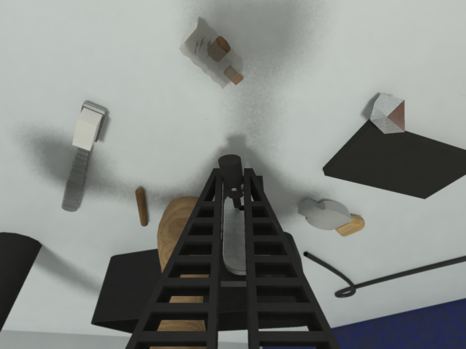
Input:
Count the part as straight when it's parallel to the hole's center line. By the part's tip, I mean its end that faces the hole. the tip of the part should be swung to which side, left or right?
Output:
left
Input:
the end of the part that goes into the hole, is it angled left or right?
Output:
right
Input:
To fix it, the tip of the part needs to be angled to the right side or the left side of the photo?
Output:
It needs to be angled to the left side.
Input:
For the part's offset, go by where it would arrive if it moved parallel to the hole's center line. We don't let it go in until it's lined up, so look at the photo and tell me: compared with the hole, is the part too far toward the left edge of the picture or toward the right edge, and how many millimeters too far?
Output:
Toward the left edge, 3.2 mm
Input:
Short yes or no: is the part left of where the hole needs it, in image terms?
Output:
Yes
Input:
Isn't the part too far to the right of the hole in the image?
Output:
No
